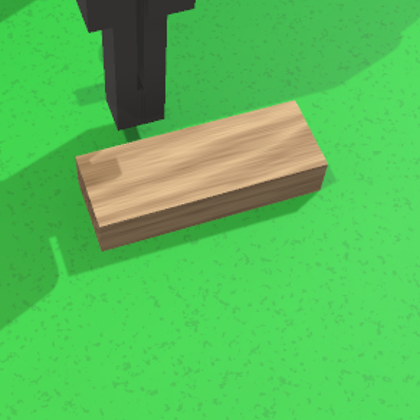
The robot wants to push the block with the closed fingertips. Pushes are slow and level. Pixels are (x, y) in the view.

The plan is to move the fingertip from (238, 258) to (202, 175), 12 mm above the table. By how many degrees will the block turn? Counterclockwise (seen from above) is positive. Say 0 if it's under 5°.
0

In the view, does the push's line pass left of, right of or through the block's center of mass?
Through it

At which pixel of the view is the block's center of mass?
(200, 174)
